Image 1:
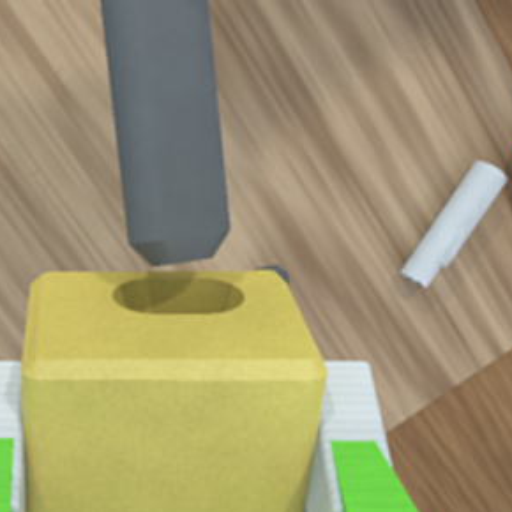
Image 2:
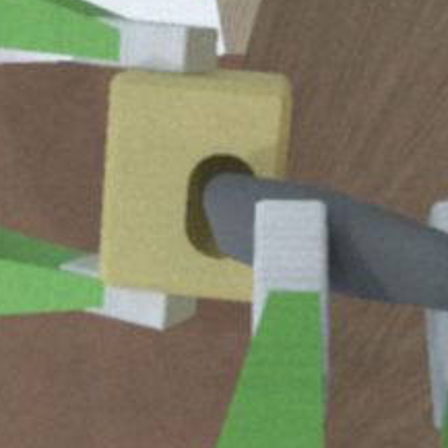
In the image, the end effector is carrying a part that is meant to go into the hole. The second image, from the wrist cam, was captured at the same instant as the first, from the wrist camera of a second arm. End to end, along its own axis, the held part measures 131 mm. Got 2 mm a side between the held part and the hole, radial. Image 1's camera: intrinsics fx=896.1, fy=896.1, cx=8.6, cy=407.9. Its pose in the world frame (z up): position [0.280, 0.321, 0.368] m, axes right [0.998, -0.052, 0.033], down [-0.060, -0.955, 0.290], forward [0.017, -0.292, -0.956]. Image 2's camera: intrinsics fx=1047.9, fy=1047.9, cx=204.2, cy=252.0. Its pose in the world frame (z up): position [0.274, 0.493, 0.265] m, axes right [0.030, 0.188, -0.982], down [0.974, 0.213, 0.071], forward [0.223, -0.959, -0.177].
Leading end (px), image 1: (182, 262)
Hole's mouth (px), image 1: (177, 295)
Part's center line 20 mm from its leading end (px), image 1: (168, 133)
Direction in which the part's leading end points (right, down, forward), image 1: [0.14, 0.98, 0.16]
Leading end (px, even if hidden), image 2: (226, 215)
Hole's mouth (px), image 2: (221, 206)
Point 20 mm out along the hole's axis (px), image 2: (214, 227)
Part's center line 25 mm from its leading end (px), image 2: (276, 227)
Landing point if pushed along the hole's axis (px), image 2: (228, 210)
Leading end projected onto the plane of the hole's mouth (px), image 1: (180, 291)

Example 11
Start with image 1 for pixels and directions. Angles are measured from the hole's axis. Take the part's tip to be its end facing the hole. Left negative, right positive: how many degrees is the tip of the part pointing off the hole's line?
10.0°

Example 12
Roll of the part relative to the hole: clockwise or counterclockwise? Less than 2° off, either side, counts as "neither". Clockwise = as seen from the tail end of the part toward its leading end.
Counterclockwise

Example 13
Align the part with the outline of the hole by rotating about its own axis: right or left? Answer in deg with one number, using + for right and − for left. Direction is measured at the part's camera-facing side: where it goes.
-24.2

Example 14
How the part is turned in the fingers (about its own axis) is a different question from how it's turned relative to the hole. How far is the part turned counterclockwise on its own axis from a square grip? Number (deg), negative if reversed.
20.3

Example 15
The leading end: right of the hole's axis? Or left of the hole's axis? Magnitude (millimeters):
0 mm

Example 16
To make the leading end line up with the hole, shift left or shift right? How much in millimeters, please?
0 mm

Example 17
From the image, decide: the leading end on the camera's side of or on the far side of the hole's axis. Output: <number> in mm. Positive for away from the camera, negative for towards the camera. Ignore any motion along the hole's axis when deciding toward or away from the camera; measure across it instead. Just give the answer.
2

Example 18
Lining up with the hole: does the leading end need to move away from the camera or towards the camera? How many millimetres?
2 mm towards

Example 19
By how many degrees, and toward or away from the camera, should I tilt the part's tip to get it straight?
21.0 degrees, away from the camera.

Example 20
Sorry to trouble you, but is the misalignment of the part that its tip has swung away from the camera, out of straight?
No

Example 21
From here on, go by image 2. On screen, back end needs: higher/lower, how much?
Lower, 5.7°

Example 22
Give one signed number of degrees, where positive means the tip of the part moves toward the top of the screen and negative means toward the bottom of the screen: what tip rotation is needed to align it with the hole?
5.7
